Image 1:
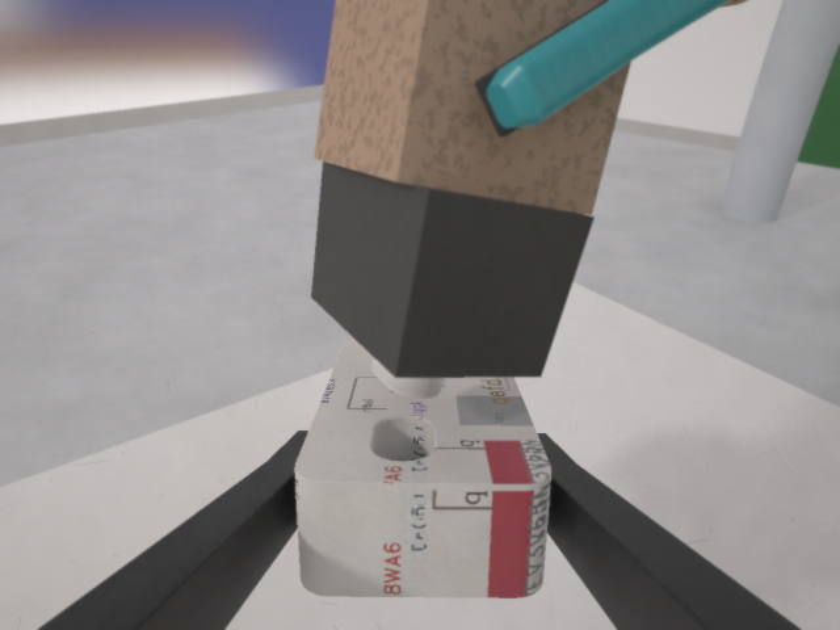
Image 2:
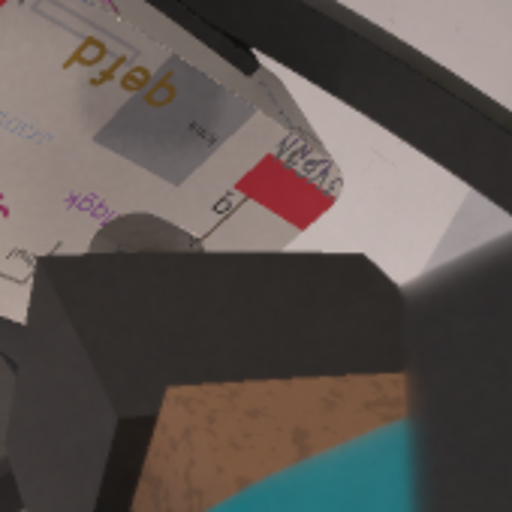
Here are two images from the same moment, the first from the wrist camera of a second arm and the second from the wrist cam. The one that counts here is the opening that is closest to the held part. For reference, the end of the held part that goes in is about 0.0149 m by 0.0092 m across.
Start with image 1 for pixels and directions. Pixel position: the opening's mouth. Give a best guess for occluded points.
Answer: (403, 436)

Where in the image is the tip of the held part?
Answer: (405, 380)

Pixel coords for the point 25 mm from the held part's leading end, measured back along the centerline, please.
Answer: (434, 230)

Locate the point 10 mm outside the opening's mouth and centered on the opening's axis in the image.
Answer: (404, 379)

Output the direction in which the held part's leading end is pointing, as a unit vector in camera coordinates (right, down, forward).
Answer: [-0.18, 0.95, 0.24]

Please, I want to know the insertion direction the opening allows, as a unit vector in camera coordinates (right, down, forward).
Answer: [-0.01, 0.96, 0.26]

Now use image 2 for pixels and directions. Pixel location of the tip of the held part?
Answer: (156, 300)

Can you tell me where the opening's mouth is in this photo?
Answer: (149, 255)

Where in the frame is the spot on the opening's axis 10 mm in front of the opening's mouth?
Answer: (173, 315)

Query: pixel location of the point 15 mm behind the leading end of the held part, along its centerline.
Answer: (212, 386)

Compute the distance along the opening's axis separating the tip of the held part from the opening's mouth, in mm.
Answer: 8.8

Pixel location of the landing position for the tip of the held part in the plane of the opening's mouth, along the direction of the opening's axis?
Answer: (134, 247)

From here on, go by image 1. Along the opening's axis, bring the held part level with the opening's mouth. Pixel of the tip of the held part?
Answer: (405, 429)

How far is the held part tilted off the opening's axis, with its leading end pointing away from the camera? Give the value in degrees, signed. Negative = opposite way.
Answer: -1

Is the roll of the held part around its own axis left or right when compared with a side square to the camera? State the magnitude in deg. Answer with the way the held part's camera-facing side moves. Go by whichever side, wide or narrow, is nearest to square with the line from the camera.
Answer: 29 degrees right

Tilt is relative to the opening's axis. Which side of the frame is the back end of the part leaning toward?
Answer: Right

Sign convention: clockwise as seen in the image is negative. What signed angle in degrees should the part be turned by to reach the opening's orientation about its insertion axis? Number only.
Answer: -27

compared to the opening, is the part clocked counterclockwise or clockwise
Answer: counterclockwise

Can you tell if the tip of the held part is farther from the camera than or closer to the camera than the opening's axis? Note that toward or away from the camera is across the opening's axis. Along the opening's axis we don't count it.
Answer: Farther

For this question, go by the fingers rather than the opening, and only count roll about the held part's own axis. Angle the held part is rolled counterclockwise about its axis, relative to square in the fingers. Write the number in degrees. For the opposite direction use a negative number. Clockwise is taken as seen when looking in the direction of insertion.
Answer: 2

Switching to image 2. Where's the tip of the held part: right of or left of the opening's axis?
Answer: Left

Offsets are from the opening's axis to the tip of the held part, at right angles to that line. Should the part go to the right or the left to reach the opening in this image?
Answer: The right
